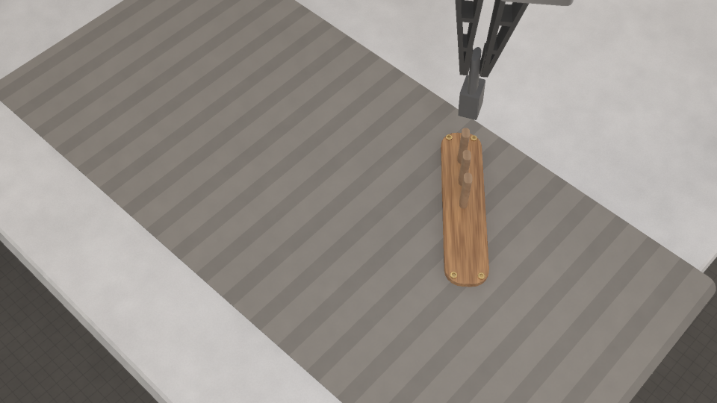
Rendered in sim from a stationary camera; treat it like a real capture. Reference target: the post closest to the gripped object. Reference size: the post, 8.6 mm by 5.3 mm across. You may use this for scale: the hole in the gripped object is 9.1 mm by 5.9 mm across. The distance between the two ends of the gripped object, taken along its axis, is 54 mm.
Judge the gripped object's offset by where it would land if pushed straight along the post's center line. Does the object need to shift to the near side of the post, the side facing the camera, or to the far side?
far
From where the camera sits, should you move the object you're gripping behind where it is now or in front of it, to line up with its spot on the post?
Behind
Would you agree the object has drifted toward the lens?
Yes
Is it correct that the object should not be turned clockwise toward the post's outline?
Yes
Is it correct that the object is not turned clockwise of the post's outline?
No
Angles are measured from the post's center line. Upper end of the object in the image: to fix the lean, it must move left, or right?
right
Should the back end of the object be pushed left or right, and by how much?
Right, 2.4°
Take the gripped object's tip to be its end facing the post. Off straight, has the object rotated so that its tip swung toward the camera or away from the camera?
Away from the camera
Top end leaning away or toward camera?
toward
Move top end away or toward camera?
away
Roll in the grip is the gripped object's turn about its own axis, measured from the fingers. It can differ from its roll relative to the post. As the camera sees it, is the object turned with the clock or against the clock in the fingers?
with
